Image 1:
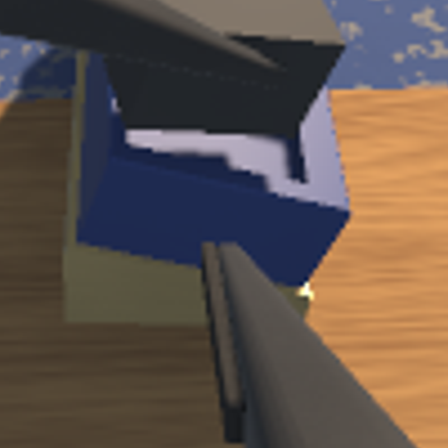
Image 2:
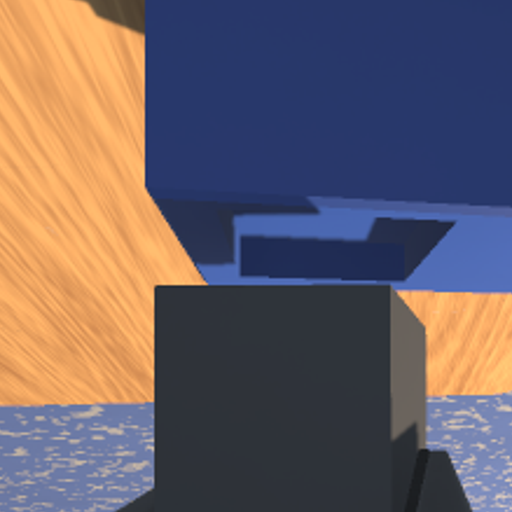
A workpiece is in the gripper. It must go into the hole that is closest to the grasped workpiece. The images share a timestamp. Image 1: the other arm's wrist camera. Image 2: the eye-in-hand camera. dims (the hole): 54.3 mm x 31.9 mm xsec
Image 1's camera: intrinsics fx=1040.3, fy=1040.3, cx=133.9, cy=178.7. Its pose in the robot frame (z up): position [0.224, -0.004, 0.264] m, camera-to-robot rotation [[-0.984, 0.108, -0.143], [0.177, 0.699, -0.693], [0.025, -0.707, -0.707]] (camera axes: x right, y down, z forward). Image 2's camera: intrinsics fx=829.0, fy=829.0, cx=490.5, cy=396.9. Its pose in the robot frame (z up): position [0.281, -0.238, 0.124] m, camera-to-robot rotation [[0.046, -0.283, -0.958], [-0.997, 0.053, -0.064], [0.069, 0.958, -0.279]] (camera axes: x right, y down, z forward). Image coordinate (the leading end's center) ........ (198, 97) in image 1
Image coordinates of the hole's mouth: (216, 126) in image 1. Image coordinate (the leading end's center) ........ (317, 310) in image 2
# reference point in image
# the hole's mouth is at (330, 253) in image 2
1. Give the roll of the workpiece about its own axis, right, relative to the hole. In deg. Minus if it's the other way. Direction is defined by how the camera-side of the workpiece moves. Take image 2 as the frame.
-14

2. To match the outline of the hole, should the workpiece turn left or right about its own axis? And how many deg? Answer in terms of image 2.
Right, 14°

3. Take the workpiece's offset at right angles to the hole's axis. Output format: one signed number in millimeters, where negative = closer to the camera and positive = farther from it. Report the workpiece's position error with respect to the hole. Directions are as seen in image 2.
-10

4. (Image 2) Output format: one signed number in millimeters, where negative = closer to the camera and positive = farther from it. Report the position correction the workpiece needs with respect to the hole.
10

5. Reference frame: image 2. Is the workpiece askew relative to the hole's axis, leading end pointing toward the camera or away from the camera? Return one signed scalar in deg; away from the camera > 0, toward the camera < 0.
0

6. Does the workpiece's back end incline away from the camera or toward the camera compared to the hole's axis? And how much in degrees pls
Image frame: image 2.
0°

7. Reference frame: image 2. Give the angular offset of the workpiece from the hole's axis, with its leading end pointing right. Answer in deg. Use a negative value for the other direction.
0

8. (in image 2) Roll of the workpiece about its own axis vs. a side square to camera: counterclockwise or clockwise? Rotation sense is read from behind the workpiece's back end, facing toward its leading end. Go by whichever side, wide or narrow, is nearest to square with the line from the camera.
Counterclockwise
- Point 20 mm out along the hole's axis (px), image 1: (241, 75)
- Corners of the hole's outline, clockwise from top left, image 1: (128, 70), (296, 110), (308, 184), (127, 143)
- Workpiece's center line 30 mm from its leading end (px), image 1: (236, 14)
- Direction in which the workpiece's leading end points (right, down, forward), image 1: [-0.29, 0.68, 0.68]
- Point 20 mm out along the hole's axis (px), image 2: (330, 374)
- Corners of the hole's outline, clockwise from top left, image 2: (215, 209), (457, 221), (404, 282), (239, 276)
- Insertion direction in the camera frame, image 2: [-0.01, -1.00, 0.02]
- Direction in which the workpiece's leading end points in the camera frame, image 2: [-0.01, -1.00, 0.02]
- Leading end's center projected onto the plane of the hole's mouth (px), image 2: (317, 241)
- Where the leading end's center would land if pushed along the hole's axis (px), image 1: (185, 124)
